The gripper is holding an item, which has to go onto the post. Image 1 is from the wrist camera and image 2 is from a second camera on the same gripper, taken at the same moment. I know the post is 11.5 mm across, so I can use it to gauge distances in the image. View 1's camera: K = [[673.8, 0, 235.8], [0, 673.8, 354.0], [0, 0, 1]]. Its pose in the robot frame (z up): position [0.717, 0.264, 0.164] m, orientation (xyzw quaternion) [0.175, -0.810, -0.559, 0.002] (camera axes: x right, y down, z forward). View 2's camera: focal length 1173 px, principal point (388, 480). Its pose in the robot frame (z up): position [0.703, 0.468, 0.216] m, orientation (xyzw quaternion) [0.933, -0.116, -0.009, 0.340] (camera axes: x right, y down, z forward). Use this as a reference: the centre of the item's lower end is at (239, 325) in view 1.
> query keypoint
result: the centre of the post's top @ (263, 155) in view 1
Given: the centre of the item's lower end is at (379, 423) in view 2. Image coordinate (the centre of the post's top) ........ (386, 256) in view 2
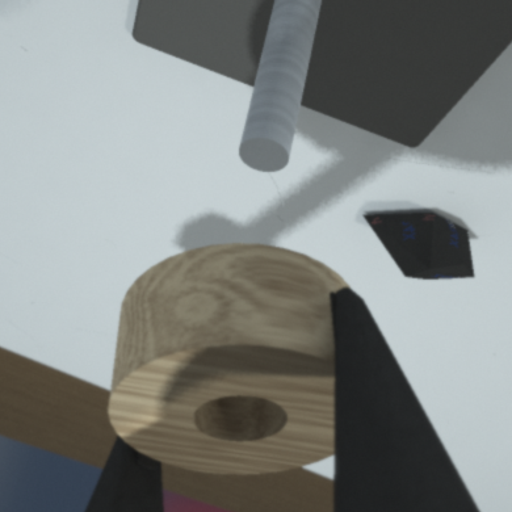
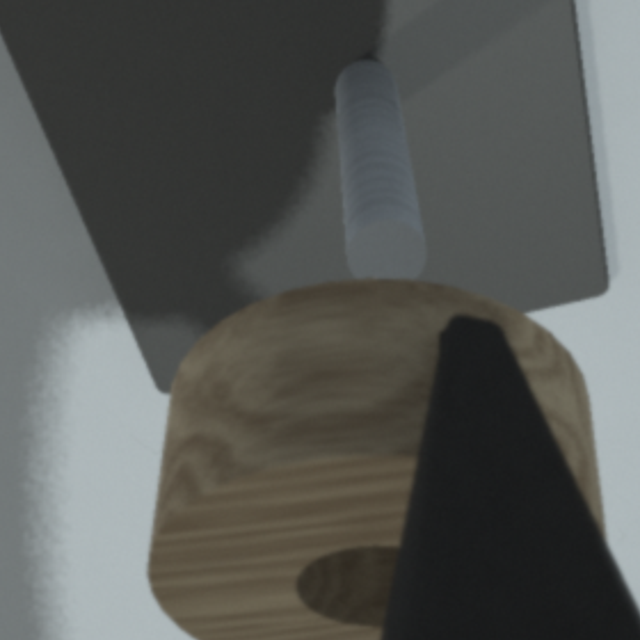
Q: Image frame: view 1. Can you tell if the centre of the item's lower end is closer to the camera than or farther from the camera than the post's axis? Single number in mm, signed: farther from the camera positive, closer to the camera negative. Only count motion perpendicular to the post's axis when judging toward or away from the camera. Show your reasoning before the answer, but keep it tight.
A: View 1: leading end at (239, 325), post at (263, 155)
View 2: leading end at (379, 423), post at (386, 256)
Let g be the gap along the axis, d the offset away from view 1's camera, and s the offset to the right in view 1
s ≈ 2.7 mm
In view 1 it looks 33.4 mm out along the axis: 0.78 g + 0.62 d - 0.01 s = 33.4
In view 2 it looks 18.9 mm out along the axis: 0.49 g - 0.83 d + 0.27 s = 18.9
Solving: g = 41.0 mm, d = 2.3 mm
=> 2.3

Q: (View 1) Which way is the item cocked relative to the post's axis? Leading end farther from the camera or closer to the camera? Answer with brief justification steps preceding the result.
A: If it were straight, the item would be seen about 66° from end-on
It's seen about 53° from end-on
Its back end leans 66 - 53 = 13° closer to the camera, so its leading end points farther from the camera
=> farther

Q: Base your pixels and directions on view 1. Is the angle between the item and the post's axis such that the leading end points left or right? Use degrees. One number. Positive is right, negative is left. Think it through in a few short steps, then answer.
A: Leading end at (239, 325)
20 mm back along its center line: (240, 410)
If it were straight, that would be at (220, 417)
The difference has a component of 17.7 px right
At about 5.26 px/mm, that's 17.7 / 5.26 = 3.4 mm
Its back end leans asin(3.4 / 20) = 10° that way, so its leading end points left
=> -10
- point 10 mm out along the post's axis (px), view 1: (255, 192)
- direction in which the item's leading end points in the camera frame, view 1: [0.00, -0.82, 0.57]
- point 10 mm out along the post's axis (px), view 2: (391, 291)
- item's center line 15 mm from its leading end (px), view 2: (379, 532)
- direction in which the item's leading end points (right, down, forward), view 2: [0.00, -0.82, 0.57]
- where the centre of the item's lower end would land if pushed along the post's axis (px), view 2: (363, 251)
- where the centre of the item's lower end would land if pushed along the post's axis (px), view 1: (274, 164)
